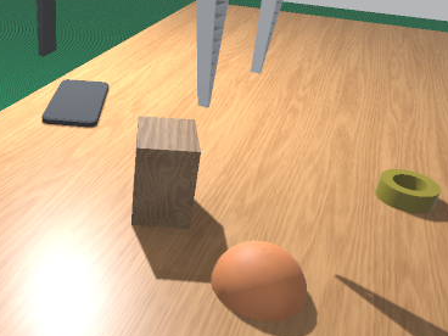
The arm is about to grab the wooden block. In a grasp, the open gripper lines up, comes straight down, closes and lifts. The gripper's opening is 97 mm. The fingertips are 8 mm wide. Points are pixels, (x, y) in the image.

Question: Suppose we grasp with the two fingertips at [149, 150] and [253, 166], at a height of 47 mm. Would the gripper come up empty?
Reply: Yes.
